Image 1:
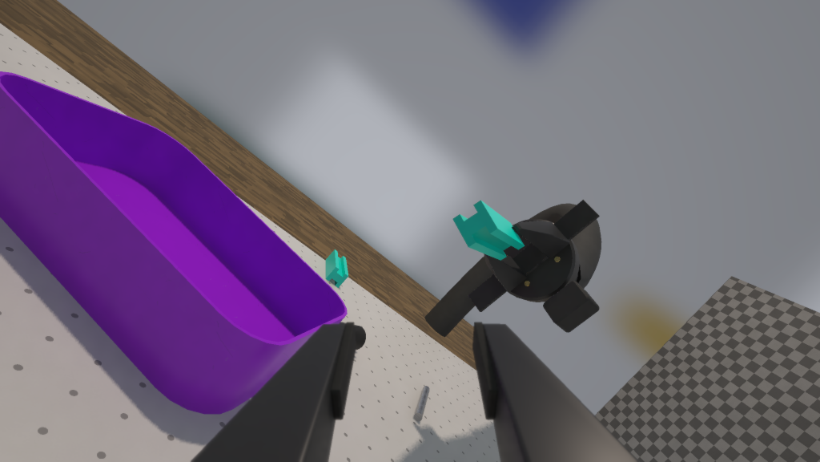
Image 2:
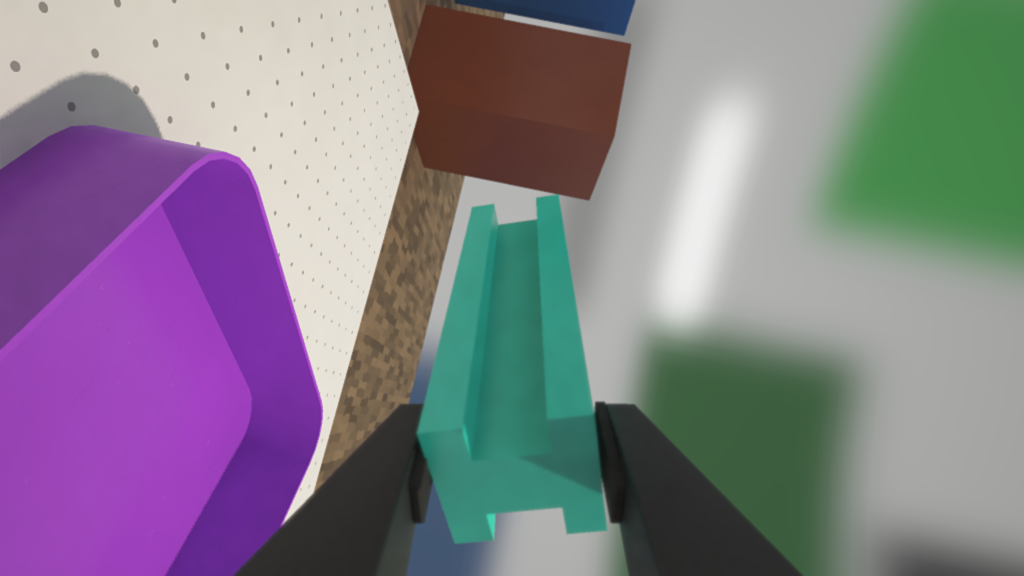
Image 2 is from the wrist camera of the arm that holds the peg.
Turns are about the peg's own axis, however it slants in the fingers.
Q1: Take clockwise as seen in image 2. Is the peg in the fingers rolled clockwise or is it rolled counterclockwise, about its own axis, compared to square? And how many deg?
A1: 9 deg counterclockwise
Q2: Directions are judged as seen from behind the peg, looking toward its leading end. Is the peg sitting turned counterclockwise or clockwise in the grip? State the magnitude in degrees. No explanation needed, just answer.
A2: 9 deg counterclockwise
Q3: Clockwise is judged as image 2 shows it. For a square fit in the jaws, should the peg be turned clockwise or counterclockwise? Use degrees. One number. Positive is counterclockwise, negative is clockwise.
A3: -9
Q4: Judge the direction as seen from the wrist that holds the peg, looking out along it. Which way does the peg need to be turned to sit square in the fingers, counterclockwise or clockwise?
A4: clockwise
